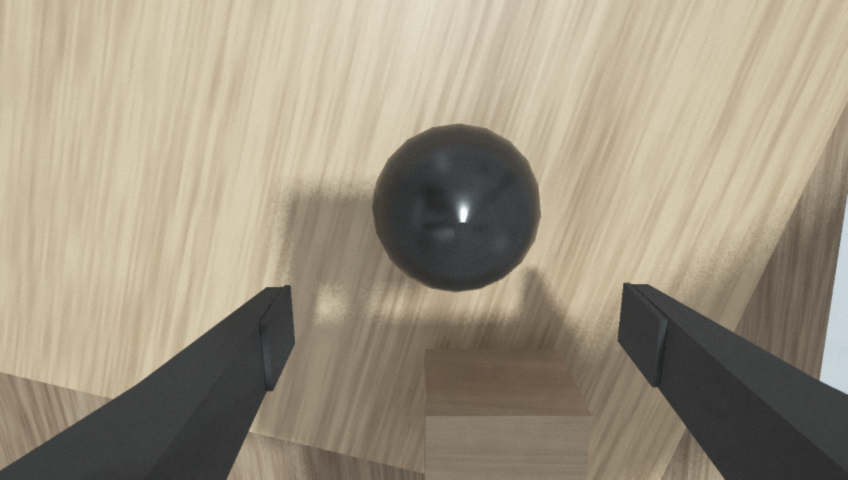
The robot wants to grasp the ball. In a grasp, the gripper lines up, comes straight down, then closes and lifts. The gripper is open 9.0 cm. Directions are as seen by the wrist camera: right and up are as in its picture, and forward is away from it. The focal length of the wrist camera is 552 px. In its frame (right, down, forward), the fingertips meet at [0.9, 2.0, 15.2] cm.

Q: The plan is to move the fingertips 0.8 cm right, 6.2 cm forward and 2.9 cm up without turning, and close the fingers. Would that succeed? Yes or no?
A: Yes

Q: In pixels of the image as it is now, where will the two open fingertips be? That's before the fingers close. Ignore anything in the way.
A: [351, 217] and [583, 216]

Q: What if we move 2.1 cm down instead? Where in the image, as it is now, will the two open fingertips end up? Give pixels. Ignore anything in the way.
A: [293, 391] and [619, 388]

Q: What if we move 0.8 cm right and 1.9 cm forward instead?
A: [335, 306] and [625, 303]

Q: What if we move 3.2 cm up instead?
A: [293, 199] and [619, 196]

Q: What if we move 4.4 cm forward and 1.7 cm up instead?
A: [322, 250] and [576, 248]
